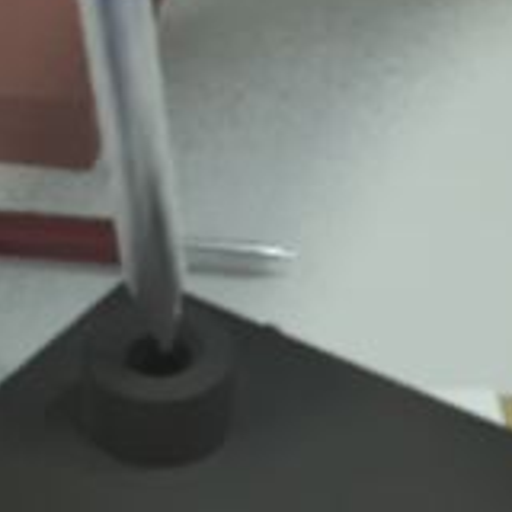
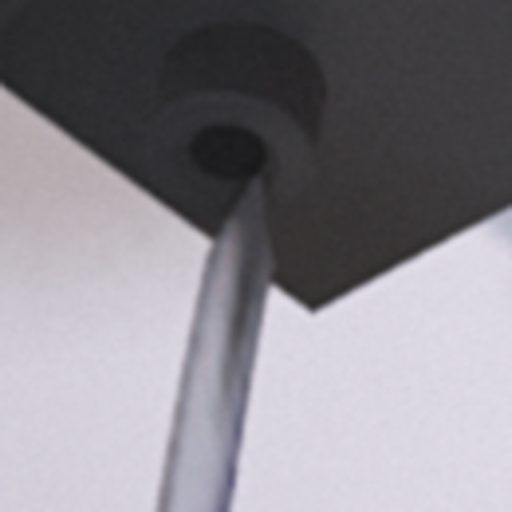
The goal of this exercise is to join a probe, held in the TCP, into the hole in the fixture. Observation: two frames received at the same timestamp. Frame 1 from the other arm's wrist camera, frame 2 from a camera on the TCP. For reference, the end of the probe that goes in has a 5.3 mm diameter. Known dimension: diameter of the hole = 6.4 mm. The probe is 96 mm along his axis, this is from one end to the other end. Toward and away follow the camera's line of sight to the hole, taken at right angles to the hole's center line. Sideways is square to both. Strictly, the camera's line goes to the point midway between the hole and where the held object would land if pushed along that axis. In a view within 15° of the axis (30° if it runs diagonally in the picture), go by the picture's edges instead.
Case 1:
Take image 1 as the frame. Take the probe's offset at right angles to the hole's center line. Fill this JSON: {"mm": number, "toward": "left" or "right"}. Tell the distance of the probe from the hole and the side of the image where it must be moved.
{"mm": 1, "toward": "left"}

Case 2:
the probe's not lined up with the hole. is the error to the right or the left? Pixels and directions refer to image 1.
to the right

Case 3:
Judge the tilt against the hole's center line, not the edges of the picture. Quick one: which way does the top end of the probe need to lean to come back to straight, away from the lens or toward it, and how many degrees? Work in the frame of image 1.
Toward the lens, 2°

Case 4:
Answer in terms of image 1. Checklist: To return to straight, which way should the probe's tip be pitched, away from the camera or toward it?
The tip should be pitched 2° away from the camera.

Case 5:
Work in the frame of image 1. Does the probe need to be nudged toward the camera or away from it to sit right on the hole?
Away from it

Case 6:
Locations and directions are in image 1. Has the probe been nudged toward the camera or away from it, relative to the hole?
Toward it

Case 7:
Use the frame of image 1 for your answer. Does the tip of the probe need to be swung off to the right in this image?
No.

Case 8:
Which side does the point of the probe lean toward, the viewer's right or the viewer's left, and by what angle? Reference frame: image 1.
The viewer's right, 7°

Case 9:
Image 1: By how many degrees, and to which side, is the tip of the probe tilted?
7° to the right
